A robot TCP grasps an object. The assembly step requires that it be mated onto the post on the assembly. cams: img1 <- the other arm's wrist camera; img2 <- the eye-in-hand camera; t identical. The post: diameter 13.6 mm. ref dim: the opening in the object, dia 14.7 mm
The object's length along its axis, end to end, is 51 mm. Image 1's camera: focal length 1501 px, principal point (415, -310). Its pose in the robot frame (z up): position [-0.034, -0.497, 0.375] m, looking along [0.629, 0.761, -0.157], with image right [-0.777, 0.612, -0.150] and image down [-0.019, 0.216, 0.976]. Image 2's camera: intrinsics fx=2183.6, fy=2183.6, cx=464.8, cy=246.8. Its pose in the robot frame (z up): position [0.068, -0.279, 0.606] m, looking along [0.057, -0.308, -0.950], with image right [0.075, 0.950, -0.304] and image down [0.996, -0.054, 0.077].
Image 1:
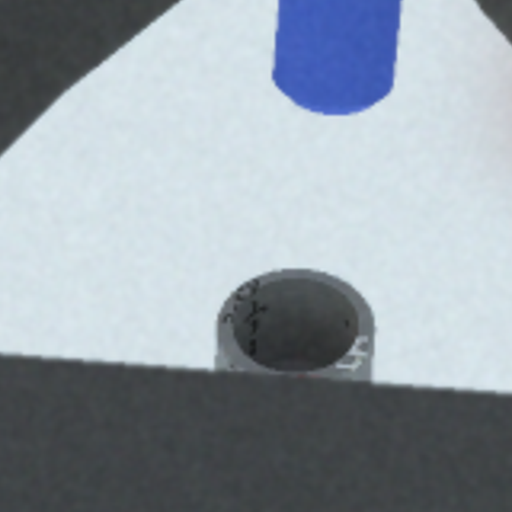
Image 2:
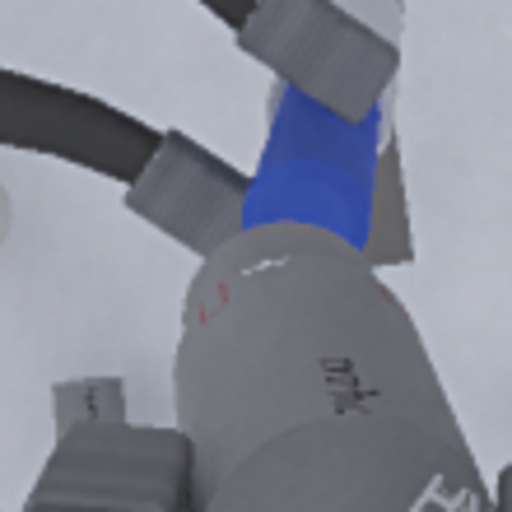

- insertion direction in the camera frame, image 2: [-0.02, -0.24, 0.97]
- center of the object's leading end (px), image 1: (296, 323)
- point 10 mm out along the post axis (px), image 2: (299, 247)
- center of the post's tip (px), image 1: (331, 93)

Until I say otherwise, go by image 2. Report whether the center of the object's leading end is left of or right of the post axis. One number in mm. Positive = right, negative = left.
-0.4
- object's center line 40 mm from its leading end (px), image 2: (332, 493)

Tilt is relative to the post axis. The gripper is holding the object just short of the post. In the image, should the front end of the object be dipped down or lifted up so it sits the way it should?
down

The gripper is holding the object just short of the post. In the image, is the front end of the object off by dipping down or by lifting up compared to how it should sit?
up
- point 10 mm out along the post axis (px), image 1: (324, 175)

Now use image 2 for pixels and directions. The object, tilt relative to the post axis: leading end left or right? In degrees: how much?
left, 8.6°

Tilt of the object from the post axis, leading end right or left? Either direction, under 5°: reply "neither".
left
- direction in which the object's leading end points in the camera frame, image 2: [-0.17, -0.30, 0.94]
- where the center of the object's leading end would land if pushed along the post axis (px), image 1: (317, 89)
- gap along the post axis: 29.5 mm
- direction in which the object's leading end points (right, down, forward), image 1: [0.06, -0.93, -0.36]

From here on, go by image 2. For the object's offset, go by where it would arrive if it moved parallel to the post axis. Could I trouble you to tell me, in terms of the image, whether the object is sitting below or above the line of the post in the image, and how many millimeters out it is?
Below, 1.8 mm

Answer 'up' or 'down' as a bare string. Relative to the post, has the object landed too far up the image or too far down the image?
down
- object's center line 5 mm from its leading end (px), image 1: (294, 356)
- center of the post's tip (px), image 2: (304, 225)
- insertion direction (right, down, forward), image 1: [0.10, -0.97, -0.20]
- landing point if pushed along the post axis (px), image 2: (301, 241)
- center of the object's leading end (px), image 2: (283, 317)
